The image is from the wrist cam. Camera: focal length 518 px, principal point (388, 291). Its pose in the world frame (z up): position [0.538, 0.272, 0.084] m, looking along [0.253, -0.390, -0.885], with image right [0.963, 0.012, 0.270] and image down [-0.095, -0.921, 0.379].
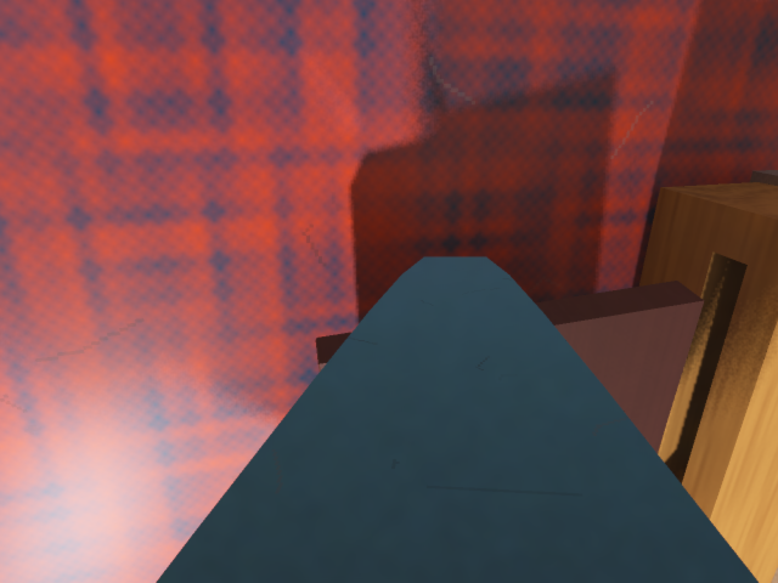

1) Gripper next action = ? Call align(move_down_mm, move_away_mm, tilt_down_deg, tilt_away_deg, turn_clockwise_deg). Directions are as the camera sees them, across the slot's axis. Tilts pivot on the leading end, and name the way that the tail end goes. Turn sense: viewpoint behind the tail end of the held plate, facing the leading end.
align(-2.9, 1.6, -1, -8, -7)
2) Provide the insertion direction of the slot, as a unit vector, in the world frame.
[1.00, 0.00, 0.00]
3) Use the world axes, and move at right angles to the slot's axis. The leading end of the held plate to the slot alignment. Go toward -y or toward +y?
+y
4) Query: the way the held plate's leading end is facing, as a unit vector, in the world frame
[0.99, 0.10, 0.10]
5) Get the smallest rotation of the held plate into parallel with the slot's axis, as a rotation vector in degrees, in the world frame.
[0, 6, -6]
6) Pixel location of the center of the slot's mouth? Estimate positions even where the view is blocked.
(693, 384)
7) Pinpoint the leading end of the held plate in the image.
(657, 408)
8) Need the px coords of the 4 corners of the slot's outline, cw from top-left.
(713, 251), (747, 264), (677, 499), (652, 475)
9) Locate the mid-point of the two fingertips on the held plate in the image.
(453, 421)
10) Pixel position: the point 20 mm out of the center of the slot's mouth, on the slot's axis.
(597, 400)
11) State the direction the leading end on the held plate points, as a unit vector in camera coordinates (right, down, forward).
[0.98, -0.15, 0.12]
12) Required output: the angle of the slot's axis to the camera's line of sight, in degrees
46.9°
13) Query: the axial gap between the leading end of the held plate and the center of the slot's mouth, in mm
10.1 mm
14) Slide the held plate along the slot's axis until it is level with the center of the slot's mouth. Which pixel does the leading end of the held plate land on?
(706, 399)
